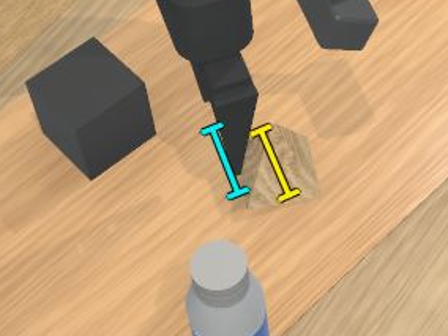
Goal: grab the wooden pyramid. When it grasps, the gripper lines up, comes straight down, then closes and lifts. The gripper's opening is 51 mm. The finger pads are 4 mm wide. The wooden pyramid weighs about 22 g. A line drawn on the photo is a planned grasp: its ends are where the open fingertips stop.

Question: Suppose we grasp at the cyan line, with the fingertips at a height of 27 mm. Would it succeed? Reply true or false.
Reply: false
